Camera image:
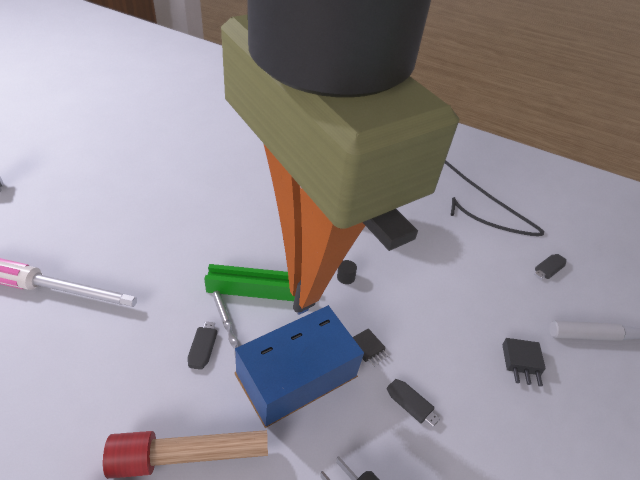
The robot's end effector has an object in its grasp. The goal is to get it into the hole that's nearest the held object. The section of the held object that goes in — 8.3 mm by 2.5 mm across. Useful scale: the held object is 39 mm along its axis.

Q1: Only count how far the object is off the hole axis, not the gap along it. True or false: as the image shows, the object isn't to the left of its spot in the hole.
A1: True

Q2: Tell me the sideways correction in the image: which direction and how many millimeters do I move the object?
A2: Left, 1.9 mm

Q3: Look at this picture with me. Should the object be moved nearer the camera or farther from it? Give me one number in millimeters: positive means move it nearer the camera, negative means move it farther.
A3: +3.3 mm
